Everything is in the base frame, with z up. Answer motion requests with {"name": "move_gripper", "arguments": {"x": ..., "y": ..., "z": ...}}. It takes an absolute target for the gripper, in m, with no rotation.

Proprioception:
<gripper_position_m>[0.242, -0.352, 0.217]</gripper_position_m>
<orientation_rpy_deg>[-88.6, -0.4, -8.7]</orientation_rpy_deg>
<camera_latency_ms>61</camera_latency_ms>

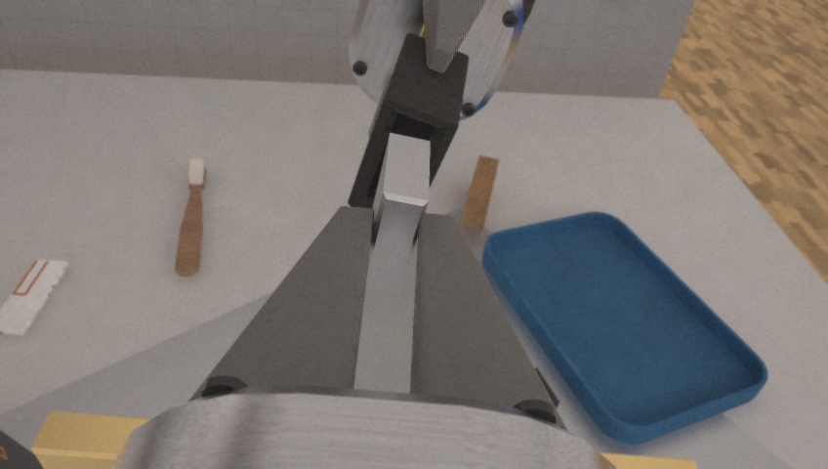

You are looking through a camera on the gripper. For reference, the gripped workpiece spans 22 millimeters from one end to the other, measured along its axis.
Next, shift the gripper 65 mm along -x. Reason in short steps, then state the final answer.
Now at [0.242, -0.352, 0.217]
Move by [-0.065, 0.000, 0.000]
x: 0.242 - 0.065 = 0.177
y: -0.352 + 0.000 = -0.352
z: 0.217 + 0.000 = 0.217
Final answer: {"name": "move_gripper", "arguments": {"x": 0.177, "y": -0.352, "z": 0.217}}
